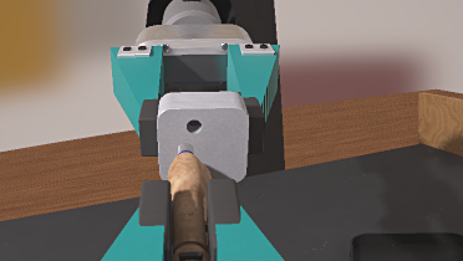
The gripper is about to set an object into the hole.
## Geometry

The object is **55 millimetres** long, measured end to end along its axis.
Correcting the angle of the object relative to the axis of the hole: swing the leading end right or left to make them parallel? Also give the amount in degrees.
1° right

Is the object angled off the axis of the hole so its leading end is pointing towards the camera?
Yes

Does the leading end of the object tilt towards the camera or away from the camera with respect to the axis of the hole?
Towards
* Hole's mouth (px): [194, 126]
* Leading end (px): [185, 149]
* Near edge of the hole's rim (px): [194, 119]
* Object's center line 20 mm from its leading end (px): [187, 189]
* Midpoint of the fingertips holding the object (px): [189, 204]
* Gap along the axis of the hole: 17.8 mm
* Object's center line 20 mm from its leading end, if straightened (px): [186, 181]
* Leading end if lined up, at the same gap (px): [195, 149]
